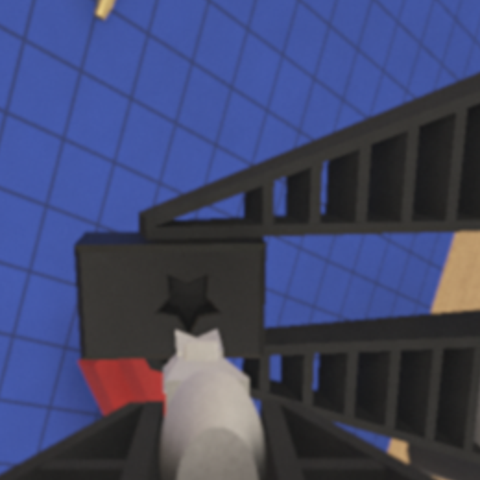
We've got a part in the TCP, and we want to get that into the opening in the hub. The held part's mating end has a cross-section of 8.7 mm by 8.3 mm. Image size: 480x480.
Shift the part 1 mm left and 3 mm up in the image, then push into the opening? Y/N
No. Tilt the part's rear end 2° left, pivoting on its tip. Then make that move, and push it straight in.
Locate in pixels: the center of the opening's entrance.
[187, 302]
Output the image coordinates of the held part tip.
[196, 356]
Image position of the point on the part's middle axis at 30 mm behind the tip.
[209, 441]
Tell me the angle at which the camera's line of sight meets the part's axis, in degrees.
16°
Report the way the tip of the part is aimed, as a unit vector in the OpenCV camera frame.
[-0.06, -0.35, 0.93]
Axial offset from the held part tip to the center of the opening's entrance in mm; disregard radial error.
Can't tell exactly from nearly end-on: roughly 16 to 29 mm. A side view would help.
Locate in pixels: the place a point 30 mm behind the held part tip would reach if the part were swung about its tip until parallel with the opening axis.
[198, 442]
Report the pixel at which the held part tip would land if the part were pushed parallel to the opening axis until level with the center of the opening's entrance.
[195, 320]
